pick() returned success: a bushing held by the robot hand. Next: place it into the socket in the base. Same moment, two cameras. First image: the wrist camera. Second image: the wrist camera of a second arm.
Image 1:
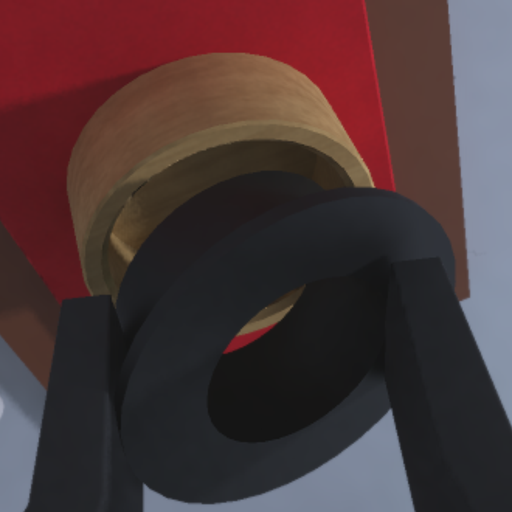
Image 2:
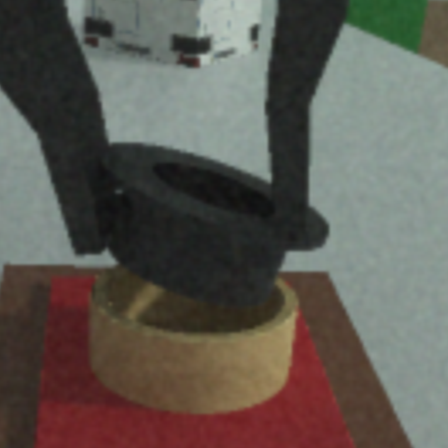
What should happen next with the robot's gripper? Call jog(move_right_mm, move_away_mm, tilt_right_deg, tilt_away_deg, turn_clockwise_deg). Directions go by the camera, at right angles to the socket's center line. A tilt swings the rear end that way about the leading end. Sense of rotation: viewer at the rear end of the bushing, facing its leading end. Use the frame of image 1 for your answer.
jog(1.6, -0.6, -15, 3, 0)
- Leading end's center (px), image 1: (235, 283)
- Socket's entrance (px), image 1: (233, 245)
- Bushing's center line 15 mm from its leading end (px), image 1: (295, 356)
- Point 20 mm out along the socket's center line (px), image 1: (278, 361)
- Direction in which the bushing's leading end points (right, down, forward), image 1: [-0.47, -0.53, 0.71]
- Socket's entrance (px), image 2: (194, 292)
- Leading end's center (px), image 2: (188, 266)
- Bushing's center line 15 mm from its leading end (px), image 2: (213, 194)
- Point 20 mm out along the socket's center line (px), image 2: (201, 196)
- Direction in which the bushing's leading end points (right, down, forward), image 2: [-0.30, 0.84, 0.46]
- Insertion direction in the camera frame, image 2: [-0.05, 0.85, 0.53]
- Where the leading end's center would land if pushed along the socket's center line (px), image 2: (186, 293)
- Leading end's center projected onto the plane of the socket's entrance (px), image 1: (223, 252)
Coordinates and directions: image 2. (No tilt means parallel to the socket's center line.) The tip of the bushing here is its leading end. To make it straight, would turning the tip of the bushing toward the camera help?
No
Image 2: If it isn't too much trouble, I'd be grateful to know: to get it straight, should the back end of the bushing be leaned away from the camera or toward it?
Toward
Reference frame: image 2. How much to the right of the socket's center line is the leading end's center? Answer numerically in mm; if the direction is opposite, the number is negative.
-2
